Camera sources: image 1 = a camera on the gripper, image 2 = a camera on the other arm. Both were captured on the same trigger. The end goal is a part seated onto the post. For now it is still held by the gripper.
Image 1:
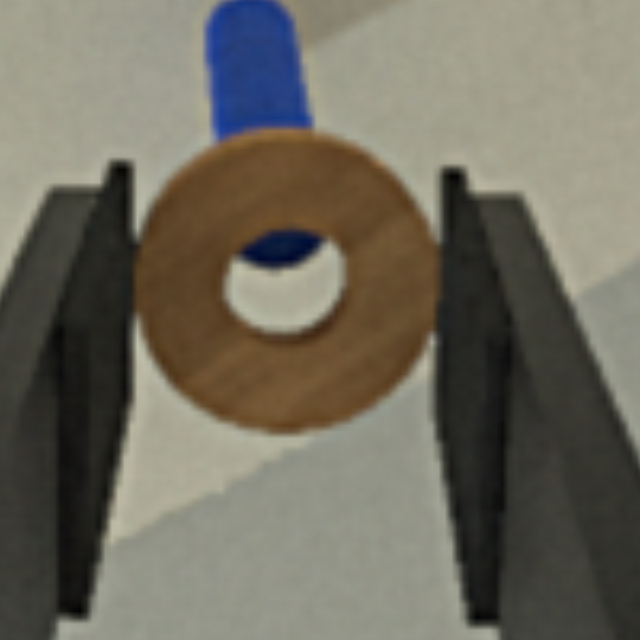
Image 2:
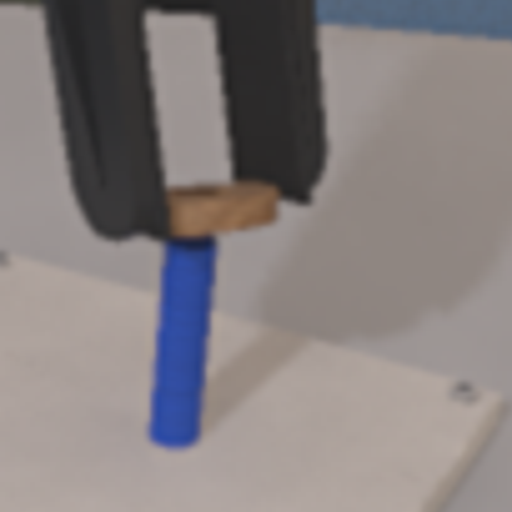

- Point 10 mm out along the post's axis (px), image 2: [197, 176]
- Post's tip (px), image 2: [191, 239]
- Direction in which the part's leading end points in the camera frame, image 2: [0.07, 0.96, 0.26]
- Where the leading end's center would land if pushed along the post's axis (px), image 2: [201, 245]
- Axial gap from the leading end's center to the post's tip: 3 mm

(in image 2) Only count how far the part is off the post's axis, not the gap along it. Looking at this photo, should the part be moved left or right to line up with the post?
It should be moved left.

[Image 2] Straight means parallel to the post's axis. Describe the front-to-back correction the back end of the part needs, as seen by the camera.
Leaning toward the camera

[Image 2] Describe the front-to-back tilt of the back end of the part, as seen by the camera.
Leaning away from the camera
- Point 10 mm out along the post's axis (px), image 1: [287, 294]
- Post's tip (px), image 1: [276, 224]

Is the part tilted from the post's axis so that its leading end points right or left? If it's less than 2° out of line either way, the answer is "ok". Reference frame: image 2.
Right

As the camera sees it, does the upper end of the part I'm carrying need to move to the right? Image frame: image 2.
Yes
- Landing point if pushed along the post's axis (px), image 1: [279, 250]
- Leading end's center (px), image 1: [282, 273]
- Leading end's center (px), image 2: [202, 224]

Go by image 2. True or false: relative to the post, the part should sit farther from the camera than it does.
True

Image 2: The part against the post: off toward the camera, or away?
toward the camera
